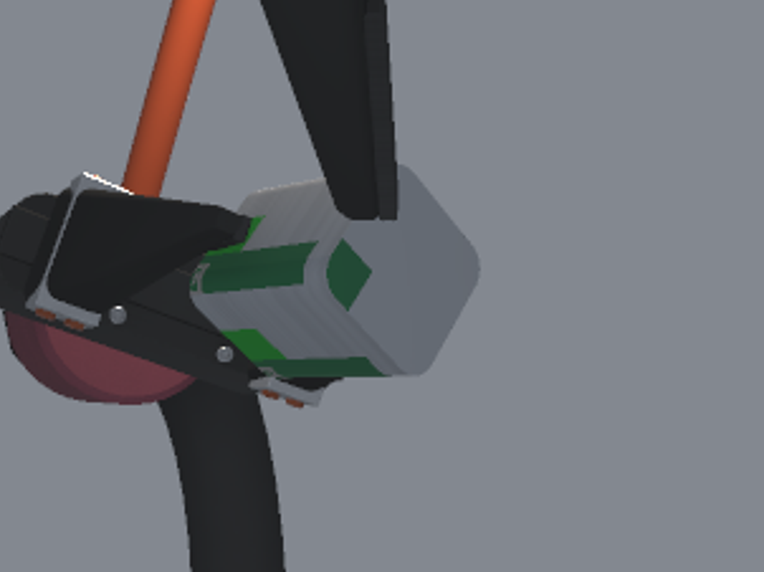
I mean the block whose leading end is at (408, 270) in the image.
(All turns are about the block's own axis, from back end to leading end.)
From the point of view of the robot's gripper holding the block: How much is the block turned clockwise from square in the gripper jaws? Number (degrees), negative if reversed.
-18

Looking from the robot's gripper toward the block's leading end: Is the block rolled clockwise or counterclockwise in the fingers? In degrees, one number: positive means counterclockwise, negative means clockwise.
18

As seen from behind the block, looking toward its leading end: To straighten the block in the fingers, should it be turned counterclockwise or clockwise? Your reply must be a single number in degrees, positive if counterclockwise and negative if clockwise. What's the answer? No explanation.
-18
